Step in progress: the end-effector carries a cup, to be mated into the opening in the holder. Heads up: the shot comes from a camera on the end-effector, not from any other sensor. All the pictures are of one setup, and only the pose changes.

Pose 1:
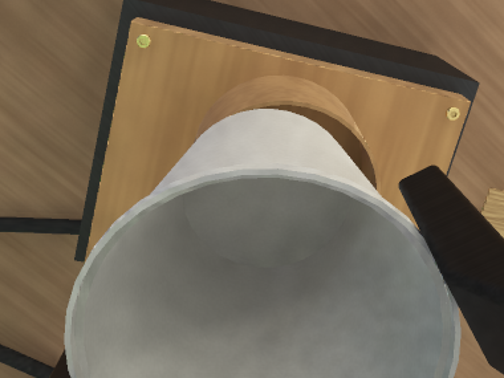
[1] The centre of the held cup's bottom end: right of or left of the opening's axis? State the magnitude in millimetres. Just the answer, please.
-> Left, 4.6 mm

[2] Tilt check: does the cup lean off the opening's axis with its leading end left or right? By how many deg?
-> Right, 2°

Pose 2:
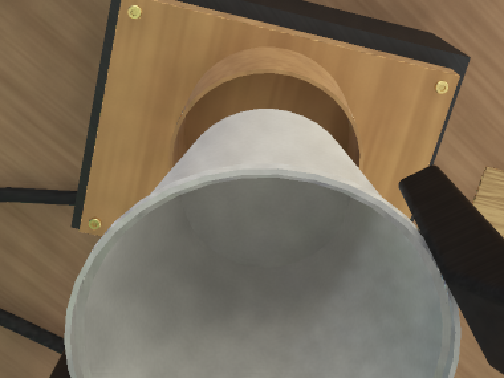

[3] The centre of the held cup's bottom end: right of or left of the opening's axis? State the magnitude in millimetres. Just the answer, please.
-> 0.0 mm

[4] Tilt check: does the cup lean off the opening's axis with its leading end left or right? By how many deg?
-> 0°

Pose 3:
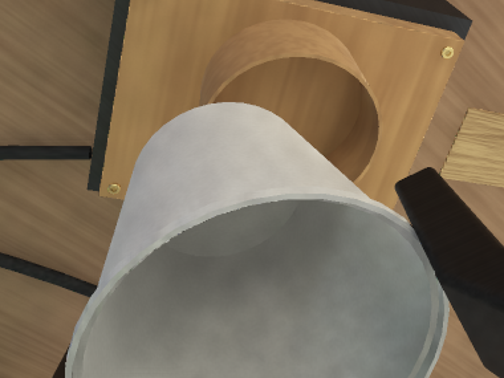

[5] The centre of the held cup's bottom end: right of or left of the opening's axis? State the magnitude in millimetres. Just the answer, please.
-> Left, 22.1 mm

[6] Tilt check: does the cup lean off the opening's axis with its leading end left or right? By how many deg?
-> Left, 8°

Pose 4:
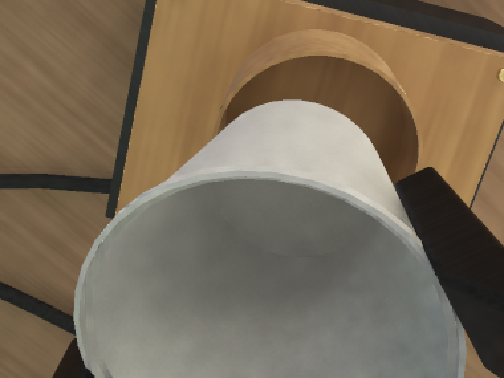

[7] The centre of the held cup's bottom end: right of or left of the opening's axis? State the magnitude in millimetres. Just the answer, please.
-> Left, 6.5 mm

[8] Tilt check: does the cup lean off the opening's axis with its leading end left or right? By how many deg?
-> Right, 6°

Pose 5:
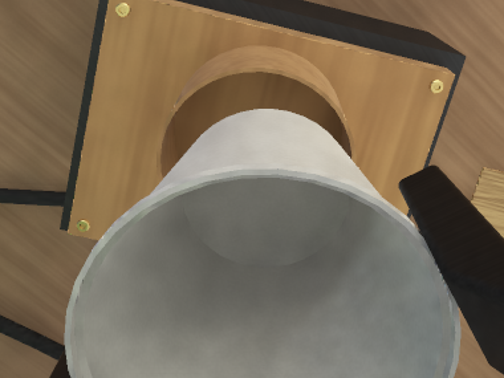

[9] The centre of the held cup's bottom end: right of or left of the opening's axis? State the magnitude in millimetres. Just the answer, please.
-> Right, 3.1 mm

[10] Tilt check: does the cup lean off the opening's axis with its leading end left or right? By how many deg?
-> 0°

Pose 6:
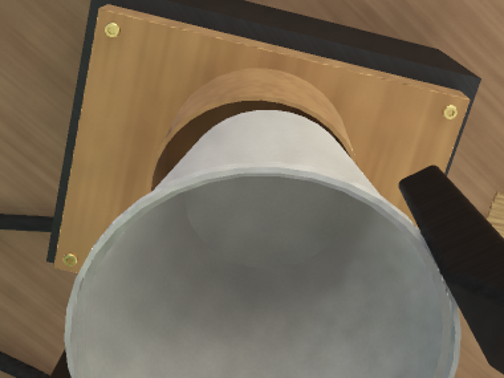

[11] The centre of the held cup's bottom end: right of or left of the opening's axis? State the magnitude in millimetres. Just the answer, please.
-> Right, 3.3 mm

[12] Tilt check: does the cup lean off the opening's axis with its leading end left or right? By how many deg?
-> 0°

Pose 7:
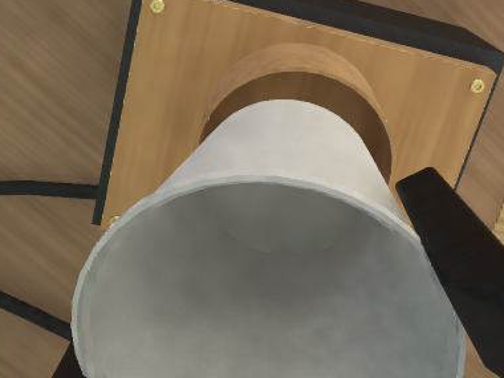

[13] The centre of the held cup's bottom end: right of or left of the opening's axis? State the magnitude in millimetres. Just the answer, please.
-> Left, 2.4 mm

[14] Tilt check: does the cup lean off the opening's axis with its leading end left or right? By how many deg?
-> Right, 4°

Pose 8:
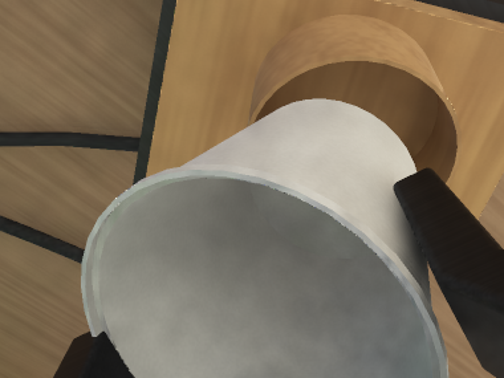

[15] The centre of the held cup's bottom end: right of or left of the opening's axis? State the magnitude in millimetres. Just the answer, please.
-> Left, 7.4 mm

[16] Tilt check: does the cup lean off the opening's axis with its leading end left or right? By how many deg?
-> Right, 16°
